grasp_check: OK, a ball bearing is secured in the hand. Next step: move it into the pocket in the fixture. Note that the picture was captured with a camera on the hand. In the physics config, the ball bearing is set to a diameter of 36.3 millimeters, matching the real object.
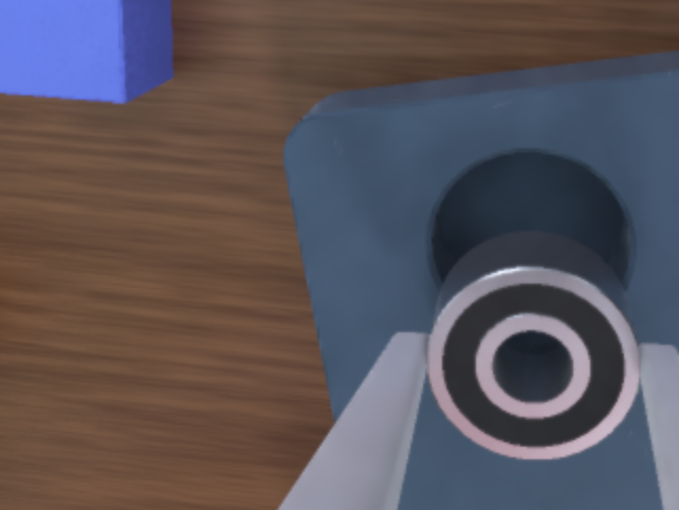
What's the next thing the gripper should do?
Move the ball bearing 1 mm left and 14 mm towards the camera. Then push it straight in.
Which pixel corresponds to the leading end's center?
[532, 321]
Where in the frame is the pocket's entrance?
[529, 248]
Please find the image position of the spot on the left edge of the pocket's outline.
[431, 244]
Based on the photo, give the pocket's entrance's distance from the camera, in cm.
16.4 cm
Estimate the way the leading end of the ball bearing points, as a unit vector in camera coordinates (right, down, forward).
[0.09, -0.23, 0.97]
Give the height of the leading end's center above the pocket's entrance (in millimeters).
2 mm
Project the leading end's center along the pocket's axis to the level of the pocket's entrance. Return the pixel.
[532, 315]
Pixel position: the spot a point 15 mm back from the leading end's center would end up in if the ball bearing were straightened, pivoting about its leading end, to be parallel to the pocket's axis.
[531, 364]
